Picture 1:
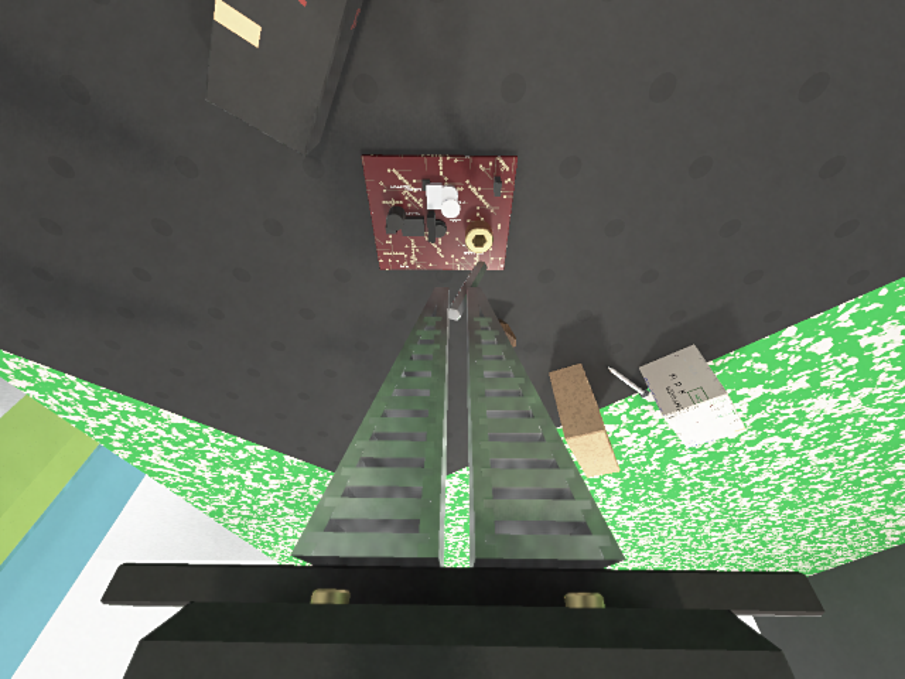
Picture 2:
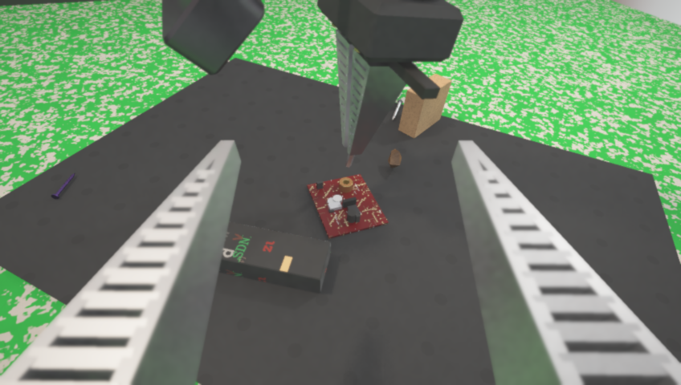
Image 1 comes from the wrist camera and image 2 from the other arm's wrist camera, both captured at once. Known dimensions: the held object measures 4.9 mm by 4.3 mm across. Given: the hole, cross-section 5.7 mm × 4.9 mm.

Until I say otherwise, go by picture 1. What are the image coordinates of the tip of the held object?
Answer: (481,265)

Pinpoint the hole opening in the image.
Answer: (479,241)

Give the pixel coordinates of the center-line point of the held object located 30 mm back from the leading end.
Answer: (453,314)

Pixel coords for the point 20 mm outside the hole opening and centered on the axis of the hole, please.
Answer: (481,268)

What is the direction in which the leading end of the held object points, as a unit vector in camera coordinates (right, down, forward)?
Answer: [0.35, -0.65, 0.68]

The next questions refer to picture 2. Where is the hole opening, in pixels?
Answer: (346,181)

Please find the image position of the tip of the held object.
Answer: (348,164)

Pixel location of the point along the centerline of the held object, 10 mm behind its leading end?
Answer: (350,158)

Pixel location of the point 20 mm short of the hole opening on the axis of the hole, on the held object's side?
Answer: (347,163)

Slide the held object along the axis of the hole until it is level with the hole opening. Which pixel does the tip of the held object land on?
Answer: (346,181)

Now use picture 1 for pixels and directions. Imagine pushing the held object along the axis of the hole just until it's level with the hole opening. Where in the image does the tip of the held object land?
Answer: (479,241)

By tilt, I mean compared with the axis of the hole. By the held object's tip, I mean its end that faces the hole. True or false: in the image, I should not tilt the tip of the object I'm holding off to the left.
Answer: False

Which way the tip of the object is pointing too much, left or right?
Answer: It points too much to the right.

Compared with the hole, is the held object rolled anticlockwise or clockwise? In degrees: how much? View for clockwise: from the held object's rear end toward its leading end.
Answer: Unclear from this view: probably between 14 degrees clockwise and 16 degrees anticlockwise. A closer look or another angle would help.
